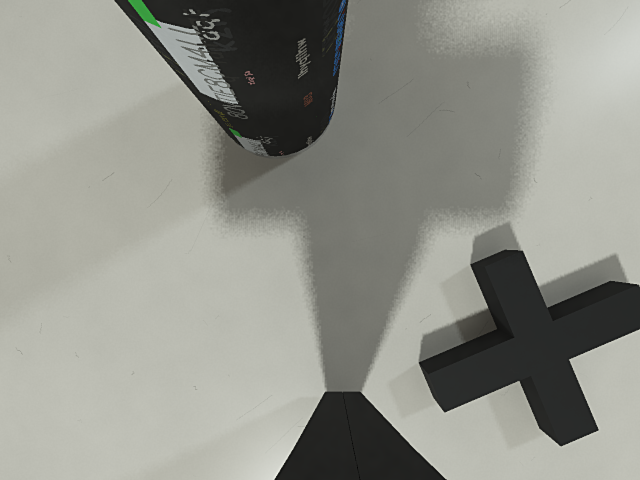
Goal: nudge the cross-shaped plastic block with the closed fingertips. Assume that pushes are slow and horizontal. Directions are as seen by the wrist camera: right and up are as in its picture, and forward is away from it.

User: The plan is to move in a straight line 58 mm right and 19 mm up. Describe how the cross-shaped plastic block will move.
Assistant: It slides along with almost no turn.

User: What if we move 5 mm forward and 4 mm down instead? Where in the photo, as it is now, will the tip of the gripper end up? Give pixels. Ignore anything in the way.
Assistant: [341, 411]

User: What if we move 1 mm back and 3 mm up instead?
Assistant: [342, 402]

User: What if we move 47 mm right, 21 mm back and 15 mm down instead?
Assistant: [476, 477]

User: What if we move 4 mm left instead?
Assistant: [332, 407]
